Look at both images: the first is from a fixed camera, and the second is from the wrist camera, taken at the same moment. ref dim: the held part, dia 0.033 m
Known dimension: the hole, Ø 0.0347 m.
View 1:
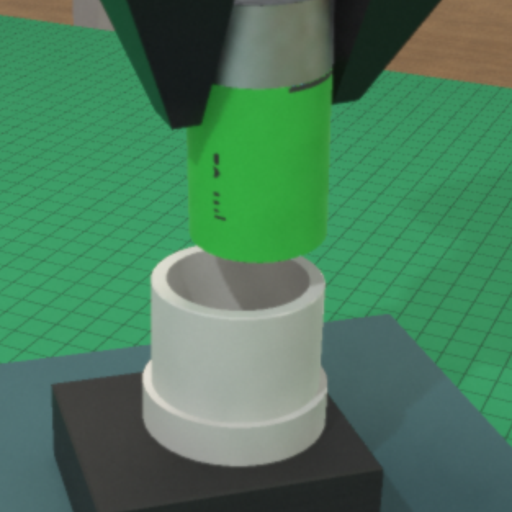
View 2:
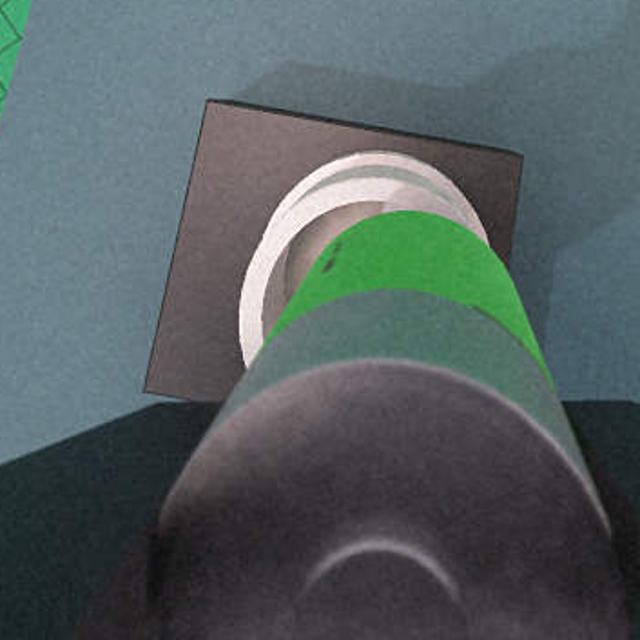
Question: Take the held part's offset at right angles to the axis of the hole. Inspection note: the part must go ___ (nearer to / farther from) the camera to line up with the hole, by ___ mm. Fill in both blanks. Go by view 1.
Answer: Nearer to, 3 mm

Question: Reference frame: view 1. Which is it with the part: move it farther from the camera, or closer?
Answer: Move it closer to the camera, 3 mm.

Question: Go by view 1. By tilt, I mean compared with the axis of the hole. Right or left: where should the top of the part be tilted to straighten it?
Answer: right

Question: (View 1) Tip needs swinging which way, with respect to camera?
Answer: Toward the camera.

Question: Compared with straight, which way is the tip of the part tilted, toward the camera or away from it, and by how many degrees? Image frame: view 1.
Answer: Away from the camera, 3°

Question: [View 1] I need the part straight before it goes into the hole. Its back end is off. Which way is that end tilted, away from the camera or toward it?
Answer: Toward the camera.

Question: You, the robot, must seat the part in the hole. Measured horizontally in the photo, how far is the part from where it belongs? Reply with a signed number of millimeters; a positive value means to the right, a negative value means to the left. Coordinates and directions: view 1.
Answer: +4 mm

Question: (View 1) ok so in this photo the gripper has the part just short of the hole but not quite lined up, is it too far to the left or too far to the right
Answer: too far to the right
